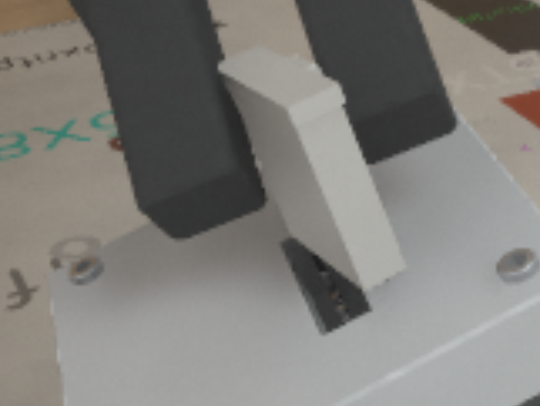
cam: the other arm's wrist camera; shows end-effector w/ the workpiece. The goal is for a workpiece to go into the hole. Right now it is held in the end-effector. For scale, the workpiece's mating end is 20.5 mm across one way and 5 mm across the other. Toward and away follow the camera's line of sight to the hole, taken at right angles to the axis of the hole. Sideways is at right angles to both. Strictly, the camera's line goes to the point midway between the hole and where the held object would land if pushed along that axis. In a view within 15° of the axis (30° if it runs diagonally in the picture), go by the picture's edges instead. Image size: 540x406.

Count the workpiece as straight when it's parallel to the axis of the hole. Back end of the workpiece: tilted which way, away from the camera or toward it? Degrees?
Away from the camera, 5°
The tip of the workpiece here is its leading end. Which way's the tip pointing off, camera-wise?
Toward the camera.
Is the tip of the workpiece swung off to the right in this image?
No.
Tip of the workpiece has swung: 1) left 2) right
1
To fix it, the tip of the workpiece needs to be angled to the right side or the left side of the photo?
It needs to be angled to the right side.
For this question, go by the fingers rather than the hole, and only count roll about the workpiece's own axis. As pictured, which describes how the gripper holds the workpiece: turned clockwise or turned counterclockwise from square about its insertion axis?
It's held turned counterclockwise from square.
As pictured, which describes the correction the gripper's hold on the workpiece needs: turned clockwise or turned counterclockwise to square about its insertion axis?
It needs to be turned clockwise.
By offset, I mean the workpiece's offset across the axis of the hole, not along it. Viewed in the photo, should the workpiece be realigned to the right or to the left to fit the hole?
Left
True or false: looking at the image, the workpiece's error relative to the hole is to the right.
True
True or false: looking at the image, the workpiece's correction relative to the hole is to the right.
False
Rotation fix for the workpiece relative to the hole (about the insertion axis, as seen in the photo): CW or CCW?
CW
